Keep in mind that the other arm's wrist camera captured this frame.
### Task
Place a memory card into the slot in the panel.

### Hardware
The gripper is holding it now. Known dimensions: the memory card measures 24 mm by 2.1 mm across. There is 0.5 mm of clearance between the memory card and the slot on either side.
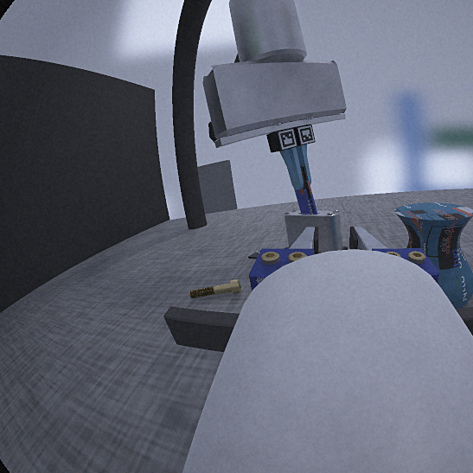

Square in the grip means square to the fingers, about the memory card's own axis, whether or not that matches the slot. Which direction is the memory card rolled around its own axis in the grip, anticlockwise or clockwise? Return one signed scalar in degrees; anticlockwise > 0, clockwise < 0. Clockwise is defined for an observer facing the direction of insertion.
0

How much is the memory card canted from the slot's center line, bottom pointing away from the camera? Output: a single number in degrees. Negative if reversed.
4

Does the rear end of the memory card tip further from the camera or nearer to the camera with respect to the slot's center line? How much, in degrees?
4° nearer

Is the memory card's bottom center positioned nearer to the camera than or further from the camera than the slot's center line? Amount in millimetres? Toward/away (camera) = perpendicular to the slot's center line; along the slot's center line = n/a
Hard to tell from this view: somewhere between 14.0 mm nearer and 8.0 mm further. I'd look again from closer, or from another side.

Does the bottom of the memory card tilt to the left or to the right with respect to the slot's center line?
right

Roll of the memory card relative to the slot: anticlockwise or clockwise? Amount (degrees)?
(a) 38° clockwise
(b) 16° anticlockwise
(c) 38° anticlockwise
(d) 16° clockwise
d

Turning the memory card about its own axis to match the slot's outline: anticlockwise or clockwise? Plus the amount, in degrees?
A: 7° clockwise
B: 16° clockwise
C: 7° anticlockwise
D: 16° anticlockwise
D
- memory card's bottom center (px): (309, 213)
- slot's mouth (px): (308, 213)
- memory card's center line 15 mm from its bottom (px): (305, 198)
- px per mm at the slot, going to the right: 1.0
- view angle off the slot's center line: 79°

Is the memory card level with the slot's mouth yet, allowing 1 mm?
yes
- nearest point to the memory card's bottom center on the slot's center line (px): (307, 212)
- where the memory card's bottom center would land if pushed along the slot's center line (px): (309, 214)
